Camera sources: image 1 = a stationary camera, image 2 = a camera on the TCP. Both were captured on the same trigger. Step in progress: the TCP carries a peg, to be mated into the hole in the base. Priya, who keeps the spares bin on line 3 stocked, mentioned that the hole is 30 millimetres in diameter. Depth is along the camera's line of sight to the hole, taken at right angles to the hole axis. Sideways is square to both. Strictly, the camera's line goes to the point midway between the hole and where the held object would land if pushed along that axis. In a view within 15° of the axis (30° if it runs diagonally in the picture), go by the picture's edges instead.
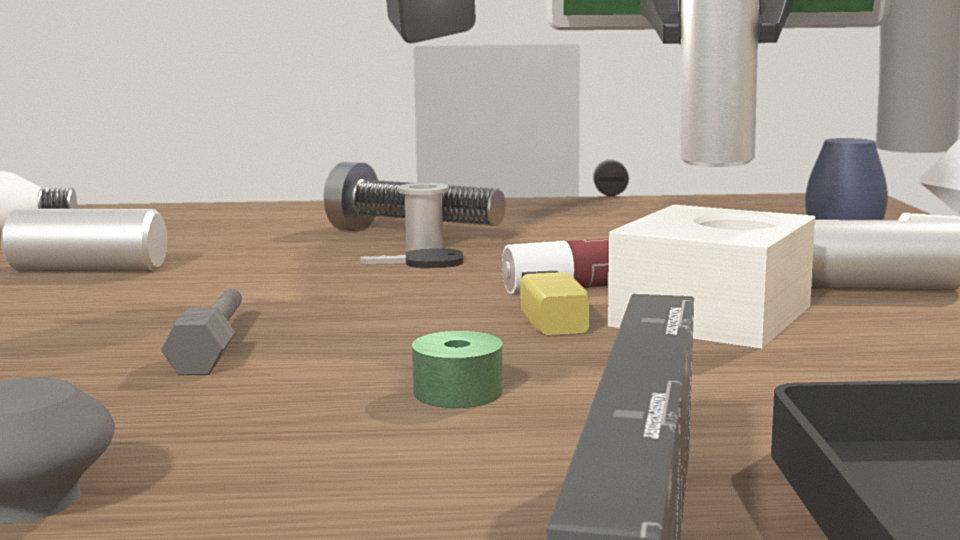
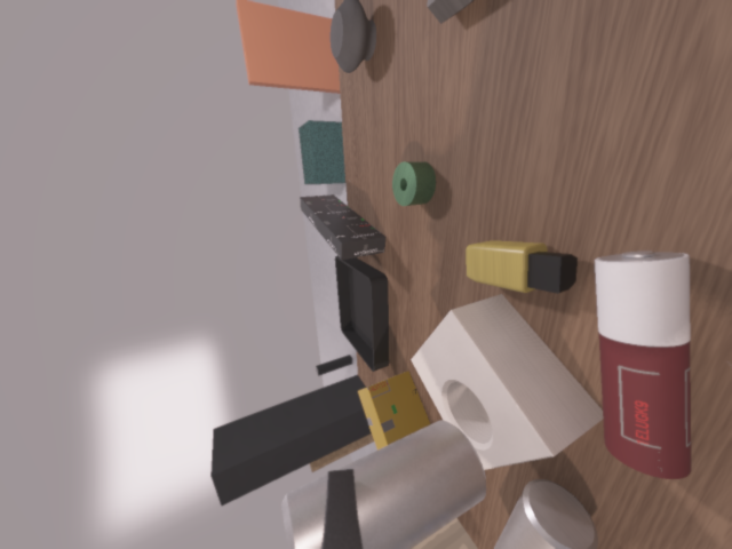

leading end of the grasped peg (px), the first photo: [717, 162]
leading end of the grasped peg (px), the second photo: [460, 456]

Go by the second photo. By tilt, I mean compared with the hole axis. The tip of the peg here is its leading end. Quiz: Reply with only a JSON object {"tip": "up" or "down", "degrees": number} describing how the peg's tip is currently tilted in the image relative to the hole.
{"tip": "down", "degrees": 2}

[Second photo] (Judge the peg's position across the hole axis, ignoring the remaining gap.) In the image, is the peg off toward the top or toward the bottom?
Bottom
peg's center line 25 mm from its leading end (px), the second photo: [410, 484]
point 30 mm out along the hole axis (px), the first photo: [740, 144]
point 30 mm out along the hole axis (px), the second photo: [416, 439]
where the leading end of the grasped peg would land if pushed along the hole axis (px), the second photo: [495, 434]
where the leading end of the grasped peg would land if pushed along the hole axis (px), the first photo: [715, 213]
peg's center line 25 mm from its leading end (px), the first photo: [718, 99]
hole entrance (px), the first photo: [737, 221]
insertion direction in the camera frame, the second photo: [0.89, -0.19, 0.41]

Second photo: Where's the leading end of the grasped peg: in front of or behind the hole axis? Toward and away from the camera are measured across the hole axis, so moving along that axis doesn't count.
in front

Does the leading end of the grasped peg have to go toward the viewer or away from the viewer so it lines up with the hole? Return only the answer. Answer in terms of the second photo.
away
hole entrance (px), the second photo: [464, 413]
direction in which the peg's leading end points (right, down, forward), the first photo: [0.04, 0.97, 0.25]

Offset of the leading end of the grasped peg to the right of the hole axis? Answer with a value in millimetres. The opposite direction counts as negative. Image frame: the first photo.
-8.7

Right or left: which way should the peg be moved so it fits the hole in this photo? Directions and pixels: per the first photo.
right

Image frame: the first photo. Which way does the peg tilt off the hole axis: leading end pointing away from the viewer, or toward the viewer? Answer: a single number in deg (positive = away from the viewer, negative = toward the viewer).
1
